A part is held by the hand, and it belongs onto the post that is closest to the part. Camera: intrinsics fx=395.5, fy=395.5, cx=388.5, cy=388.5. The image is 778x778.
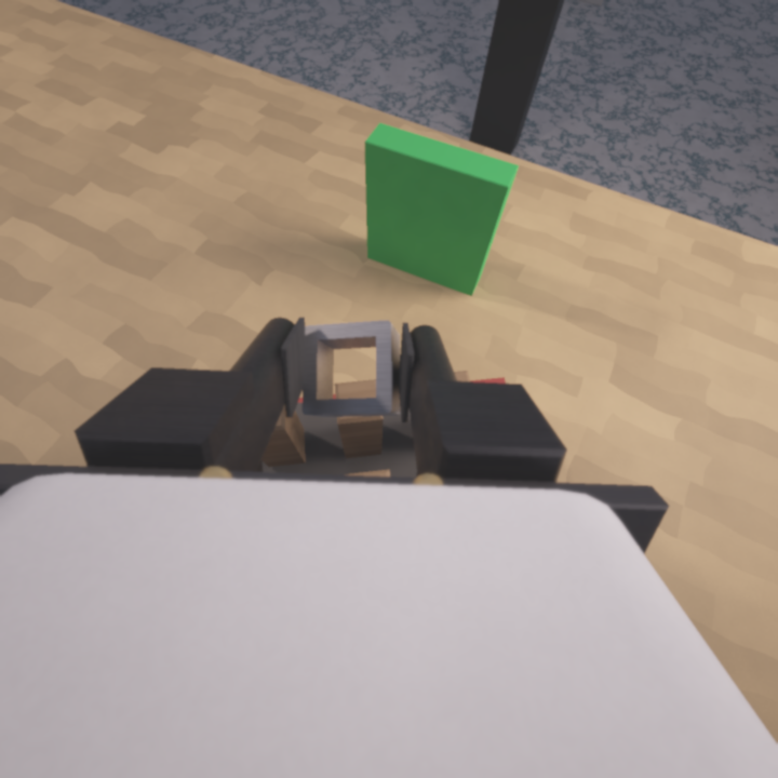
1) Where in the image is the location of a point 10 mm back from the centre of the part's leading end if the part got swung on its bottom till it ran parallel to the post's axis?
x=358, y=362
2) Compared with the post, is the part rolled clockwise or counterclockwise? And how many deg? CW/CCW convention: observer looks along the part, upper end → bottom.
clockwise, 8°
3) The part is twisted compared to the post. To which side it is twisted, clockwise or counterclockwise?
Clockwise
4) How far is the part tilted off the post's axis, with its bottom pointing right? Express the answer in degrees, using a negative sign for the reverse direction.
15
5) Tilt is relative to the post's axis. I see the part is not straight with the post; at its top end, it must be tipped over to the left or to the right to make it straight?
It must be tipped to the right.
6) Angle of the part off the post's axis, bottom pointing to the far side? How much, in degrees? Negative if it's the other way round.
18
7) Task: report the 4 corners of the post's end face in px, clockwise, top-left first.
x=337, y=384, x=374, y=380, x=379, y=415, x=340, y=419
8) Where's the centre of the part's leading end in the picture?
x=359, y=375
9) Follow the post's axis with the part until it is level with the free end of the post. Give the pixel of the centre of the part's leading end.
x=361, y=397
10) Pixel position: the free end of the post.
x=358, y=399
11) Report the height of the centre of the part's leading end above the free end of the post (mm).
20.9 mm
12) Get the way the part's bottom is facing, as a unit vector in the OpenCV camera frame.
[0.20, 0.12, 0.97]
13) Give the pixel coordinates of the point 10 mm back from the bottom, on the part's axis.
x=351, y=371
